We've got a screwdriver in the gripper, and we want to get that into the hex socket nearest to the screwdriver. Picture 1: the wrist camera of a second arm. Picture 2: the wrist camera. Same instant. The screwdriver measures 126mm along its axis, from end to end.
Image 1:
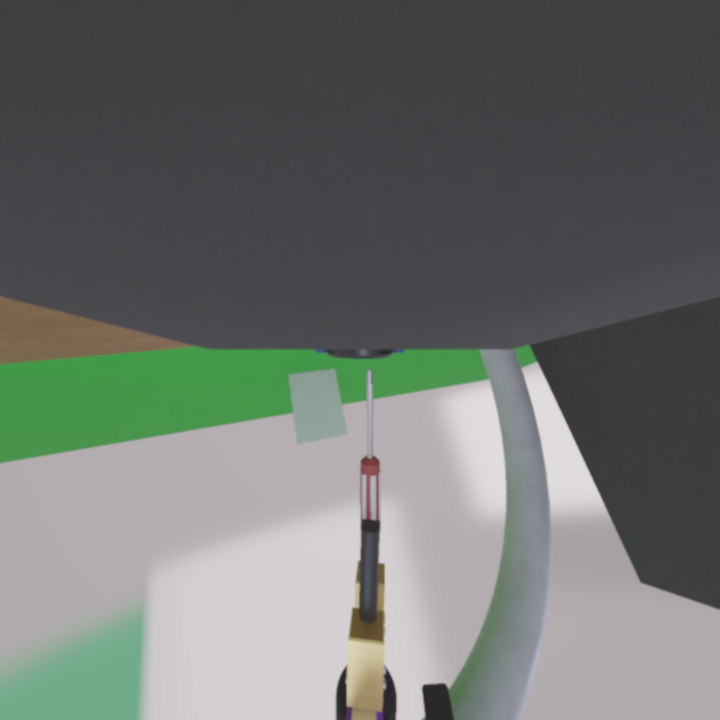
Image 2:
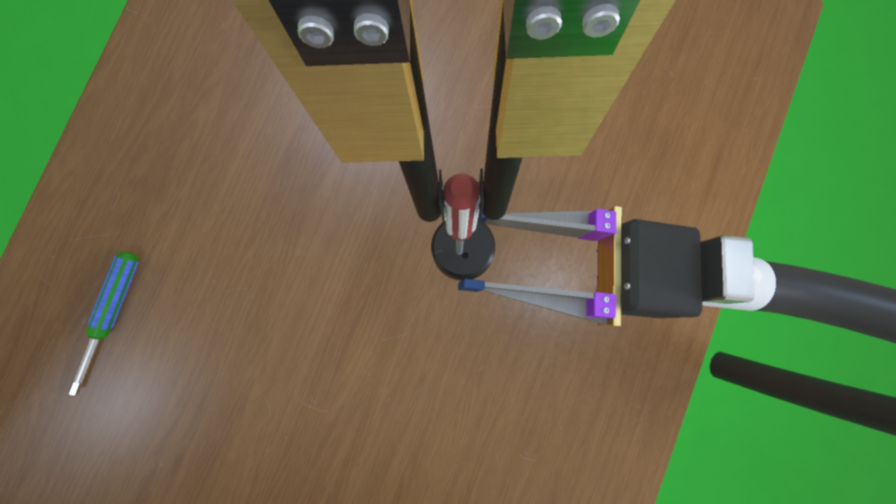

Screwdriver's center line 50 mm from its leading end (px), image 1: (369, 438)
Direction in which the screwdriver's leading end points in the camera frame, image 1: [-0.01, -1.00, -0.10]

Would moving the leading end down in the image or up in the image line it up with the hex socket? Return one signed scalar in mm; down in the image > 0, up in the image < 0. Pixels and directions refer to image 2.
0.6
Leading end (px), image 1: (369, 369)
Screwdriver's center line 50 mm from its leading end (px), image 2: (460, 234)
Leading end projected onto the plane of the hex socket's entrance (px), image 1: (369, 355)
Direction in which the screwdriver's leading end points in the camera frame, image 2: [0.01, 0.18, 0.98]

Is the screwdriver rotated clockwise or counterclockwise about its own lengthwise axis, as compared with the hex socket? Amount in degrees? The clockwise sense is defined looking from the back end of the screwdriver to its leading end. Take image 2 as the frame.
Can't tell exactly from this view: somewhere between 21.0 degrees clockwise and 16.0 degrees counterclockwise. I'd look again from closer, or from another side.
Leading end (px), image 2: (459, 251)
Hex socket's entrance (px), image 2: (465, 255)
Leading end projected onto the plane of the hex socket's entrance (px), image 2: (459, 254)

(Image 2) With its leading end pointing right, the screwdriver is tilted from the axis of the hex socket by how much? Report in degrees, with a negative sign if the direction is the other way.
-0.2

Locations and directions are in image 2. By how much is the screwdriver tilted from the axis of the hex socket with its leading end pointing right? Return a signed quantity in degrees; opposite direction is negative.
-0.2
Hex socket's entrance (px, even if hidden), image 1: (370, 356)
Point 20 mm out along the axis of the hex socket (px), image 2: (465, 249)
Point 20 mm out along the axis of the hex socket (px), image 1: (370, 385)

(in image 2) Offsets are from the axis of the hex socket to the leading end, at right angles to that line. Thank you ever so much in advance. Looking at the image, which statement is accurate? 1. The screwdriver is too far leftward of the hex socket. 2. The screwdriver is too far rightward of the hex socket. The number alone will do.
1

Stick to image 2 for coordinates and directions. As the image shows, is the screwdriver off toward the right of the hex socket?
No

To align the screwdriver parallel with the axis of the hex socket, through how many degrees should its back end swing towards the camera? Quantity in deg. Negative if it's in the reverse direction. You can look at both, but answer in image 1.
-0.3
